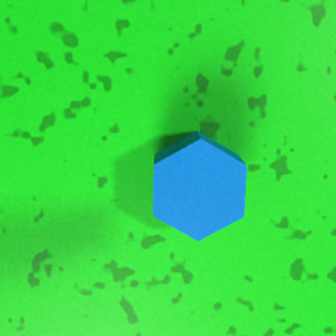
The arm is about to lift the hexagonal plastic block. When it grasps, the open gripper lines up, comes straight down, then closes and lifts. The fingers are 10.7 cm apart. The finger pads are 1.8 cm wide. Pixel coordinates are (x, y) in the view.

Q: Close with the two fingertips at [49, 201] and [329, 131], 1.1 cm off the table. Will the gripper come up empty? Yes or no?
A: No
